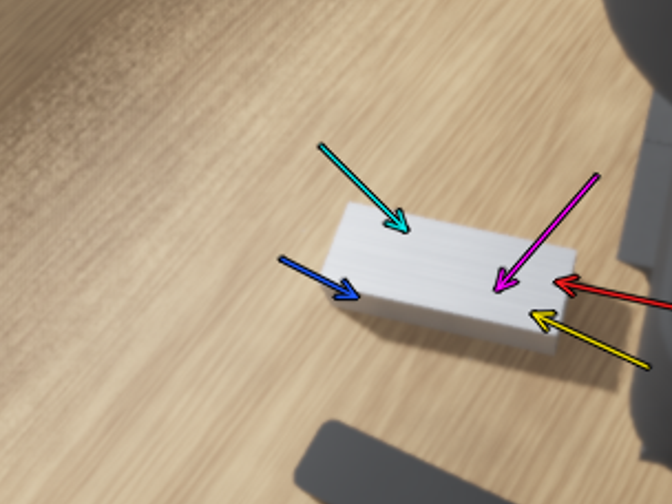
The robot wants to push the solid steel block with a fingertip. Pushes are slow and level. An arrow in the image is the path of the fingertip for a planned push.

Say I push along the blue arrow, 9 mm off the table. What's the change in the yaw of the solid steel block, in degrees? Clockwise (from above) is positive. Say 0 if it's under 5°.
-11
